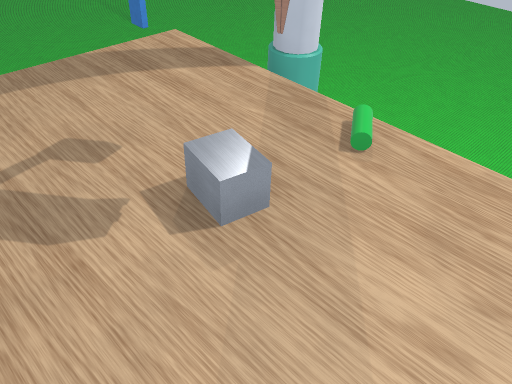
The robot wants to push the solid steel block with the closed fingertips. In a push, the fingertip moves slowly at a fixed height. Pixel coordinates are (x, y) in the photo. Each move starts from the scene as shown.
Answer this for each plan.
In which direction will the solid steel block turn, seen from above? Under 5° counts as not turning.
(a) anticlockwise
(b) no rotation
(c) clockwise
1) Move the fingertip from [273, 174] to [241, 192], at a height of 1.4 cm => c
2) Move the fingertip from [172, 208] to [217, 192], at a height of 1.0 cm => b
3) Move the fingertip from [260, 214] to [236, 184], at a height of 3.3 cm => b
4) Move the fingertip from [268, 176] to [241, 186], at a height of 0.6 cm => b
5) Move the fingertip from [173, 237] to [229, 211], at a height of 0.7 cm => a
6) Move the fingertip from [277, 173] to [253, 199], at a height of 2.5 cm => c
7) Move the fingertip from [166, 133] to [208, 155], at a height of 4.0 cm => b
